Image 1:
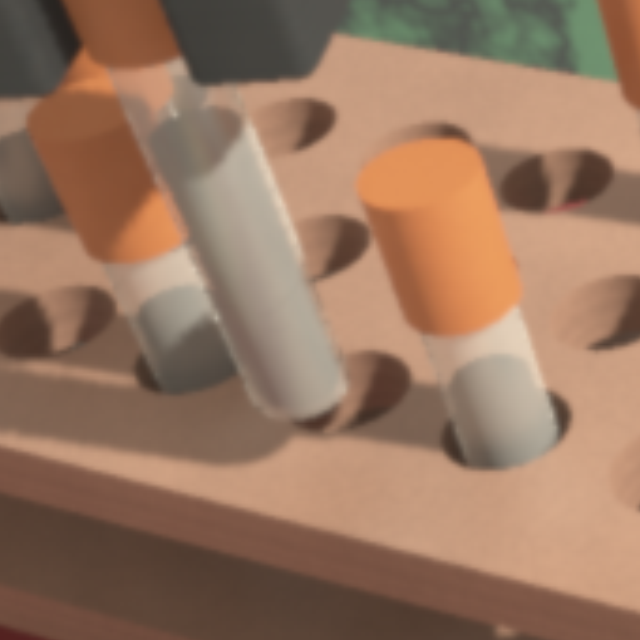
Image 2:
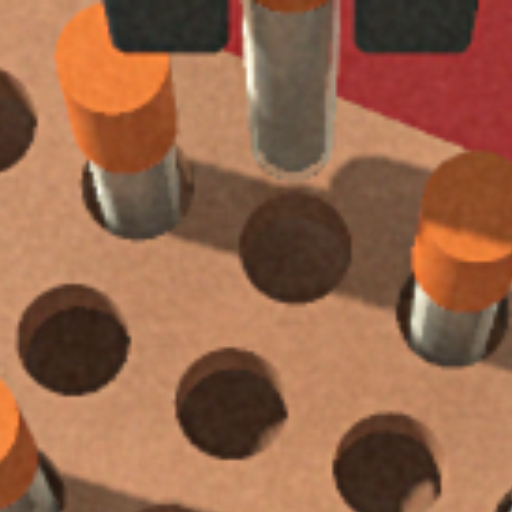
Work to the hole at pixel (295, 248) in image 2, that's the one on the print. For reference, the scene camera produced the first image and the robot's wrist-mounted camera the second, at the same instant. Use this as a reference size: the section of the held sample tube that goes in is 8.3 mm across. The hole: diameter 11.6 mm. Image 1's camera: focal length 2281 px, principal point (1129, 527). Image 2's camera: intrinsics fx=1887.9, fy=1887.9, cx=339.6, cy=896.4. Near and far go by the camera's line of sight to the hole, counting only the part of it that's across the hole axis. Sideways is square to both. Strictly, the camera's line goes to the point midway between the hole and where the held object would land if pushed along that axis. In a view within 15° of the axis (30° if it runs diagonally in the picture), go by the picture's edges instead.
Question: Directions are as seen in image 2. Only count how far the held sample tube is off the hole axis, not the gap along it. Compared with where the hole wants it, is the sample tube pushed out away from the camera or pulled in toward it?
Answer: Pushed out
